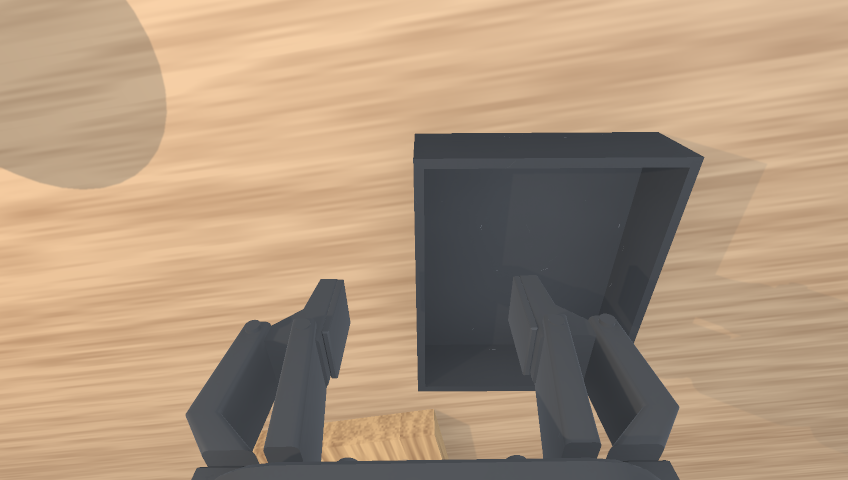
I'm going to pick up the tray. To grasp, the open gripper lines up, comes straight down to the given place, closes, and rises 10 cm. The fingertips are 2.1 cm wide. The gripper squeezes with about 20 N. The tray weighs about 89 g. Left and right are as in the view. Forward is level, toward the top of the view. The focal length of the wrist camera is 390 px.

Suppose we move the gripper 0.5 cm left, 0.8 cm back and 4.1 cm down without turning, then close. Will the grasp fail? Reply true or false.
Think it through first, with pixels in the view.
Open fingertips: [353, 259] and [482, 256]
Their height above the table: 1.9 cm
Way in: clear.
The fingers overlap it by 1.4 cm from their tips.
Width at the pads: 0.3 cm
Once gripped, the pads press on it head-on.
Weight: about 89 g
Center of mass: [523, 268], 5.4 cm horizontally from the middle of where it's gripped
The pads can hold that.
Answer: false

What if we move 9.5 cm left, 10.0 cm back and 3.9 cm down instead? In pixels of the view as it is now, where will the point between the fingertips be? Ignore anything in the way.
[266, 388]

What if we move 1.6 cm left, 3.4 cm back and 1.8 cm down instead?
[392, 331]
